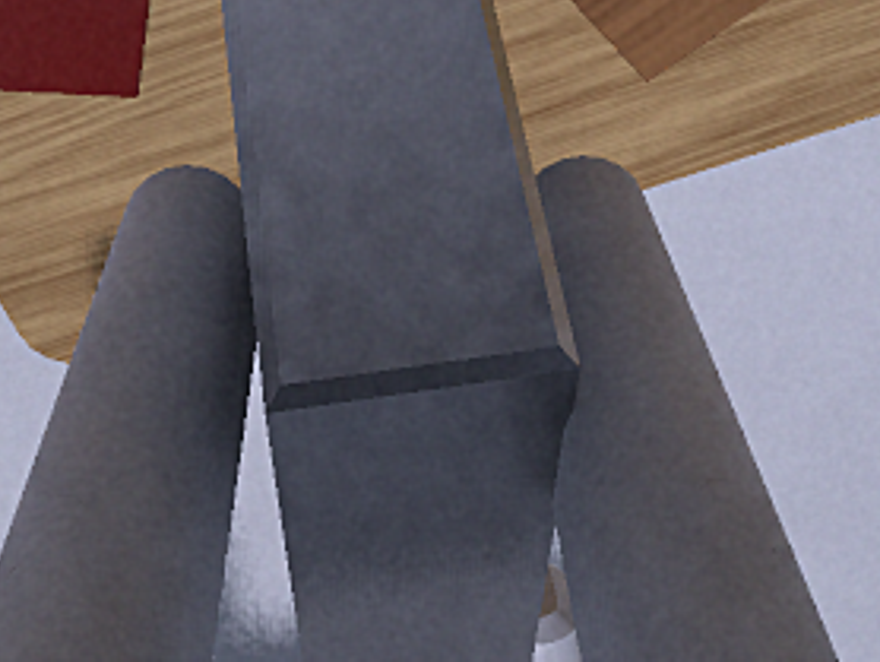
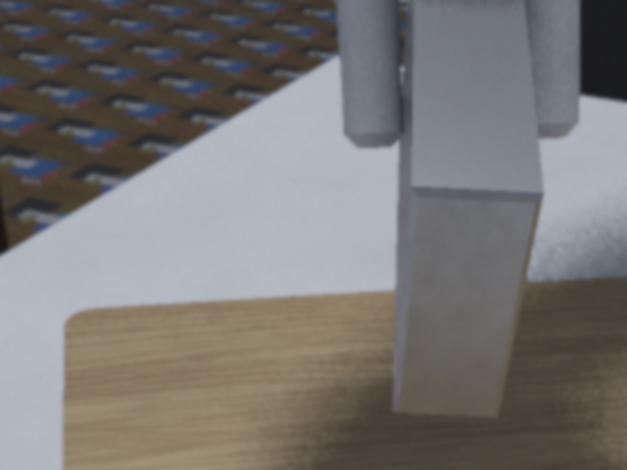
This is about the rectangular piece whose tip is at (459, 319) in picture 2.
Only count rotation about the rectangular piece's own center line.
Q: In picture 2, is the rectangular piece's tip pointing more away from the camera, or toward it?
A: Toward

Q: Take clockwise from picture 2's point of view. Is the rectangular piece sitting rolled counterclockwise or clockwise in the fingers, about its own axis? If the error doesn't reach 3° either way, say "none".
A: Clockwise

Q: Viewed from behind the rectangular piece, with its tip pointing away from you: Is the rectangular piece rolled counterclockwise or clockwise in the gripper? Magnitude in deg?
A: Counterclockwise, 7°

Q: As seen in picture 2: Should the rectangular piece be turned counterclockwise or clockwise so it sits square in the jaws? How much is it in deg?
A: Counterclockwise, 7°
